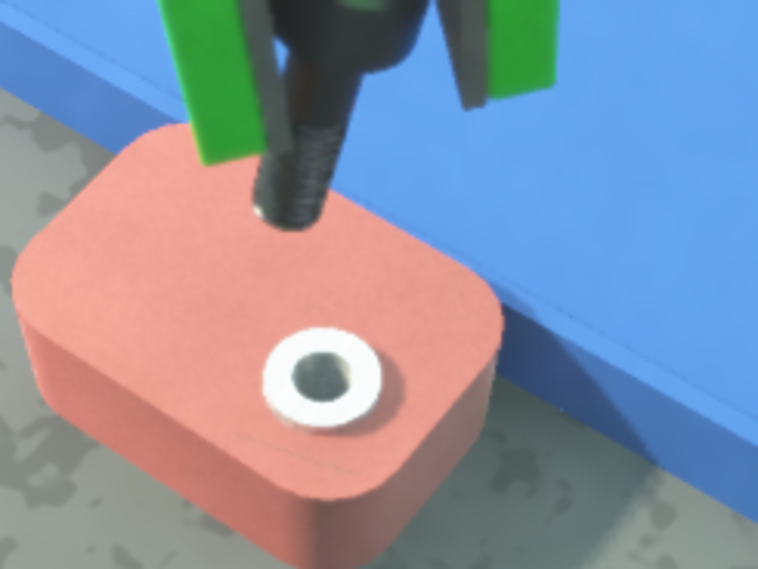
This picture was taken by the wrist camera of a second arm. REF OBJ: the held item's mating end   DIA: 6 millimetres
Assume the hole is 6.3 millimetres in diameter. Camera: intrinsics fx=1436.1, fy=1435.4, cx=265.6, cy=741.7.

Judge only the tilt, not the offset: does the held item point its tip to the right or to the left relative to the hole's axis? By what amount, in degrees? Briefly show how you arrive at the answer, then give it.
Tip at (286,206)
10 mm back along its center line: (313,106)
If it were straight, that would be at (284,108)
The difference has a component of 29.2 px to the right
At about 13.48 px/mm, that's 29.2 / 13.48 = 2.2 mm
Its rear end leans asin(2.2 / 10) = 13° that way, so its tip points to the left
Final answer: left, 13 degrees
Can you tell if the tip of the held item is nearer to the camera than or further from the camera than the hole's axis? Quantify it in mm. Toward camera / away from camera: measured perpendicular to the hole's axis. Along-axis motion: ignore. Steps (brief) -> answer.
Tip at (286,206), hole at (322,376)
Gap along the axis ≈ 28.1 mm
Pushed straight in, it lands at (289,411)
Its miss has a component of 34.5 px nearer to the camera
Scale that way ≈ 8.43 px/mm
Offset = 34.5 / 8.43 = 4.1 mm
Final answer: nearer, 4.1 mm
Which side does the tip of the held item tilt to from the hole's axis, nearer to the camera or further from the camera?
nearer
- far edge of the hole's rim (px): (322,350)
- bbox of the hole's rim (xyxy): [291, 350, 354, 402]
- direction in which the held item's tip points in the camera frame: [-0.19, 0.40, 0.89]
